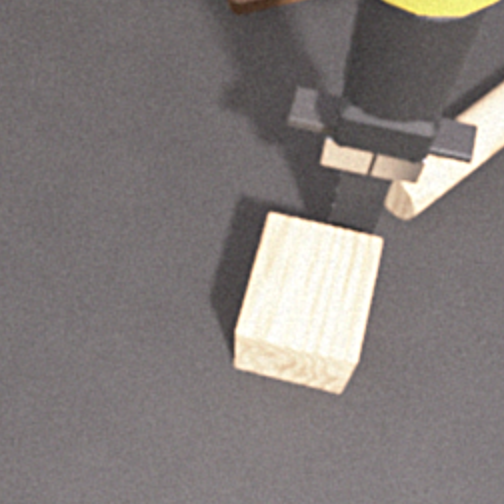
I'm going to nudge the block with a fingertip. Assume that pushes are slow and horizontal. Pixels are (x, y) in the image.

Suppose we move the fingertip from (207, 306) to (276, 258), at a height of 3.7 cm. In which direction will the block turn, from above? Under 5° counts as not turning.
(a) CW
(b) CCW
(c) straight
a

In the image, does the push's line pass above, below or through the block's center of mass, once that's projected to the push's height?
Above it

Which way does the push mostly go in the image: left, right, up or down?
right
